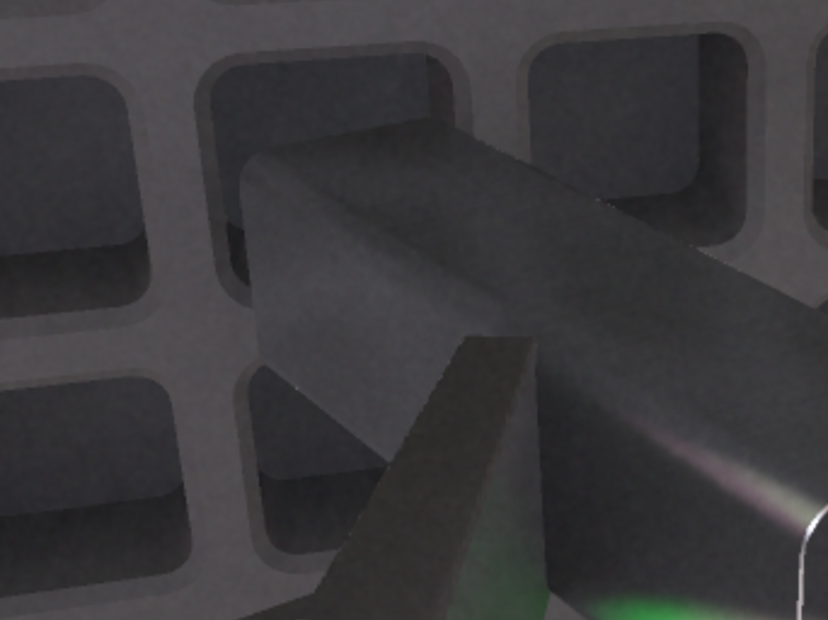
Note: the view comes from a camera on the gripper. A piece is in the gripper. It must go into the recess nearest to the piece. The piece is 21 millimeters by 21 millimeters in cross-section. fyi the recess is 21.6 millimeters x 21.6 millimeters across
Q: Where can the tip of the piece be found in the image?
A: [357, 244]
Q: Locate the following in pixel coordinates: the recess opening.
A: [343, 178]
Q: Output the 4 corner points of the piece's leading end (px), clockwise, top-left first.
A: [234, 154], [452, 111], [465, 322], [261, 378]
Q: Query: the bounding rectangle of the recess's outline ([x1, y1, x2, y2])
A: [206, 54, 467, 300]
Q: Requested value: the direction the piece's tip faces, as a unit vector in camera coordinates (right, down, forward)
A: [-0.63, -0.38, 0.68]
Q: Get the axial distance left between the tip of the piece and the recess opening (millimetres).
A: 5.7
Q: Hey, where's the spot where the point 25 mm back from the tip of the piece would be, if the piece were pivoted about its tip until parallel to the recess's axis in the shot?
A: [395, 351]
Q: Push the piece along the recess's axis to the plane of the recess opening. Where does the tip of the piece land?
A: [350, 223]
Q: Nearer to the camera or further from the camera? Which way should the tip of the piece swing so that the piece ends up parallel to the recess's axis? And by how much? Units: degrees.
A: 6° further
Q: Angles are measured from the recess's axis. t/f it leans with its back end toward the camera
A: false
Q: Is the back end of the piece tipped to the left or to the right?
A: right
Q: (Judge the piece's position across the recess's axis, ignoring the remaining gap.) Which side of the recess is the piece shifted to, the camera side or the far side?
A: The far side, 4.3 mm.
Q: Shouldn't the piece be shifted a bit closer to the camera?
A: Yes
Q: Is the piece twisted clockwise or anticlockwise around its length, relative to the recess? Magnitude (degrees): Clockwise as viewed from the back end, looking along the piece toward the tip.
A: 0°
